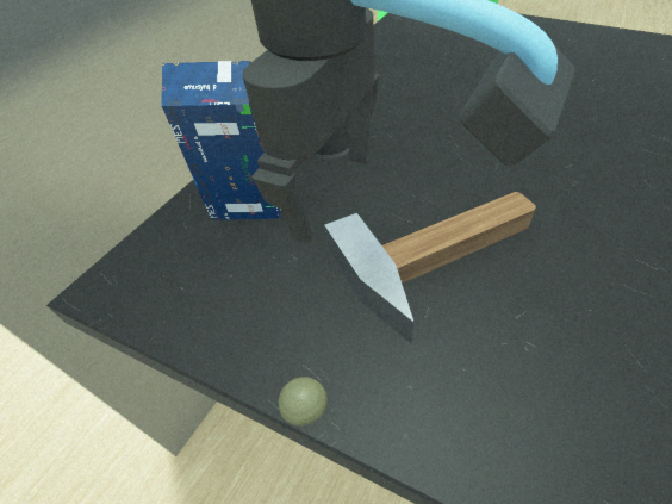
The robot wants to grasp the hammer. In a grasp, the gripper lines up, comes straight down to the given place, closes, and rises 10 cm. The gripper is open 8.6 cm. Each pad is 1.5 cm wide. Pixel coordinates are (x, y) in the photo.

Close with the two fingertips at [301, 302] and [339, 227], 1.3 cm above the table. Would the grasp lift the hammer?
No.
